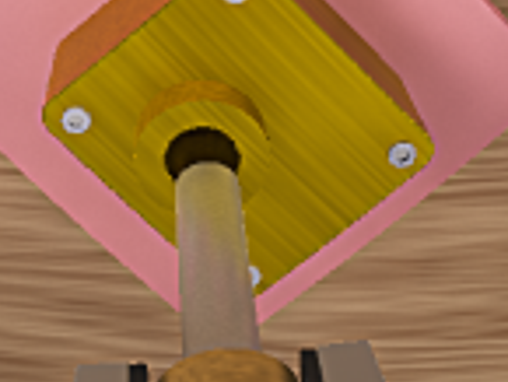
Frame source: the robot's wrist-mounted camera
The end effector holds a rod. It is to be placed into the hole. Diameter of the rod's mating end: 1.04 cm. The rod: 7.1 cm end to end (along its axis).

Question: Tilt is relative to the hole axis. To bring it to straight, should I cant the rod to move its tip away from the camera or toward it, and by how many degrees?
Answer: Tip away from the camera, 4°

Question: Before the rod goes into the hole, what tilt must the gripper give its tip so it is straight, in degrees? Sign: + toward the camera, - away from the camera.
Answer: -4°

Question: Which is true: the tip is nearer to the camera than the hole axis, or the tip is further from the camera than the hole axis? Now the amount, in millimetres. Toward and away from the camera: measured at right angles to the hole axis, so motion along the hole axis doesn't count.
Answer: 4 mm further

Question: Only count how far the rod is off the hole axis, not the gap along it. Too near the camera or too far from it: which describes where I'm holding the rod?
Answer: Too far from it.

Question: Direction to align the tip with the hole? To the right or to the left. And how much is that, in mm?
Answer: 0 mm

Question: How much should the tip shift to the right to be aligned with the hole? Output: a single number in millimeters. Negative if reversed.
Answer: 0
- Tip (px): (207, 189)
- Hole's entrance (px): (202, 160)
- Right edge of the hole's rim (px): (239, 157)
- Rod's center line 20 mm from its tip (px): (213, 257)
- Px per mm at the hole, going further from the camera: 5.3
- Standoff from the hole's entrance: 3 mm
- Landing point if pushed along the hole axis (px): (206, 179)
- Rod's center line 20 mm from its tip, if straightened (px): (212, 250)
